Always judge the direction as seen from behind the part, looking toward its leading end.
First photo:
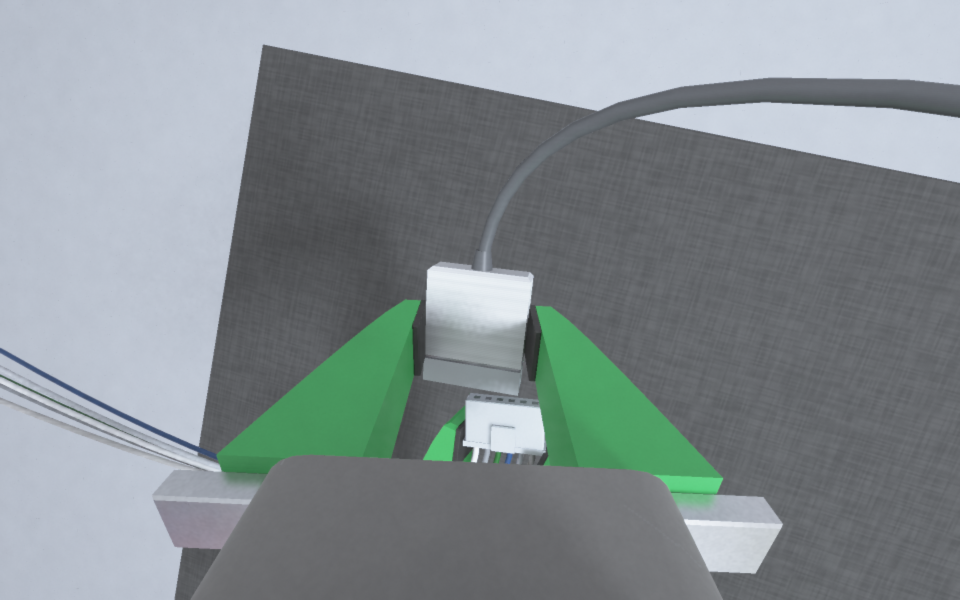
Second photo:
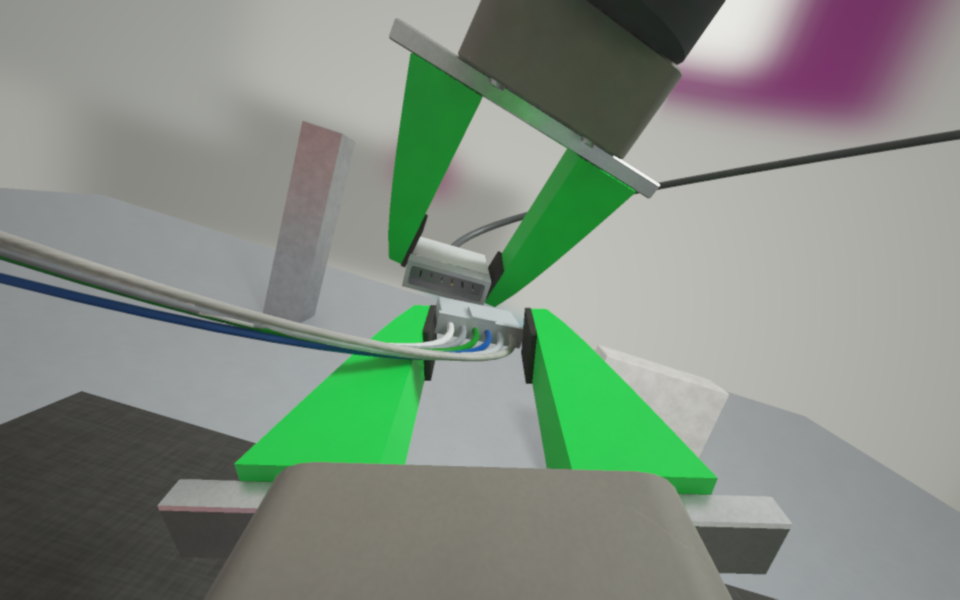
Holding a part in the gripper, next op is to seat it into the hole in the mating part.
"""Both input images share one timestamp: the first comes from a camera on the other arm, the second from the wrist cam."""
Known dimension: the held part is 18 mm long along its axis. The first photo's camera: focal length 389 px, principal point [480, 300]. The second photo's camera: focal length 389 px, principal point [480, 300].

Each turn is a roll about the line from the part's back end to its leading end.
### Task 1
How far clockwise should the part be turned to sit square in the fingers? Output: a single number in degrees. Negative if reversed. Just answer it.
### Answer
-14
